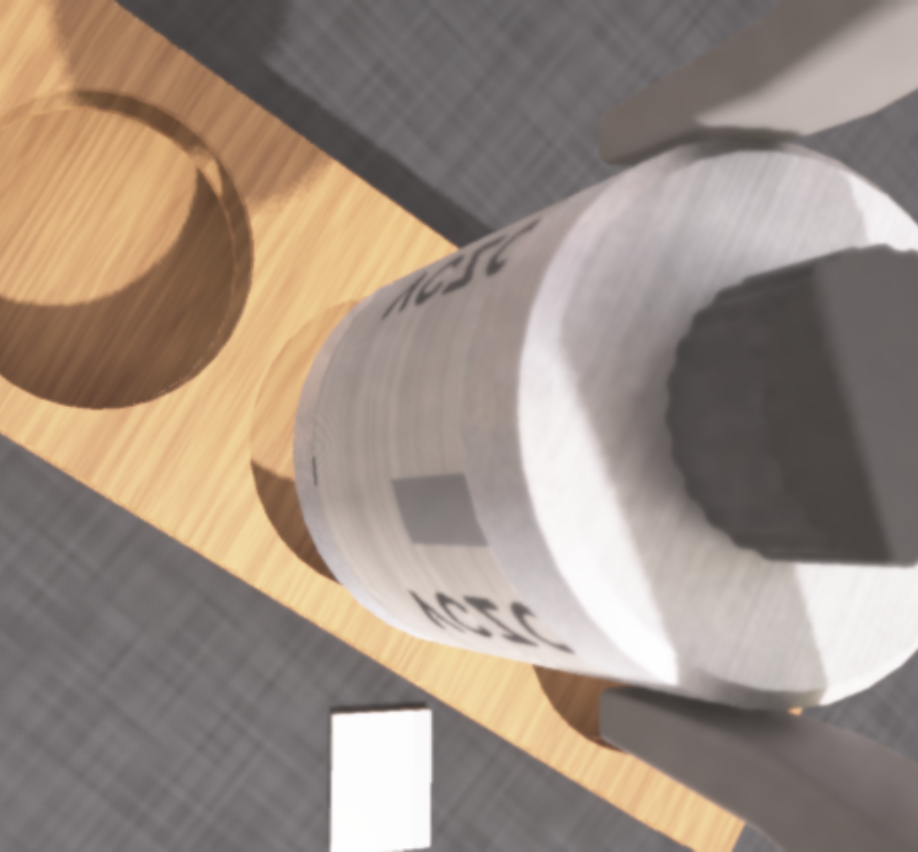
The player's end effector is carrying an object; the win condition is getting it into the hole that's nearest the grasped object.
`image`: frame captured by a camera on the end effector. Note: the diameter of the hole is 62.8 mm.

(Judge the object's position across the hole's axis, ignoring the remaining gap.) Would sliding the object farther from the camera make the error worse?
No

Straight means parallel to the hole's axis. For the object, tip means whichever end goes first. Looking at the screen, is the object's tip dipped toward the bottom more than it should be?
Yes

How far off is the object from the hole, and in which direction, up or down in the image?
1.4 mm down

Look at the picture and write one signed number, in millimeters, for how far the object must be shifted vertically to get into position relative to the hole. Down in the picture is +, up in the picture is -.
-1.4 mm

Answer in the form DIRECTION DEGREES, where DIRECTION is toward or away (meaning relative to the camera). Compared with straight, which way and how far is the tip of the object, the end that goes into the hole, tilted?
toward 2
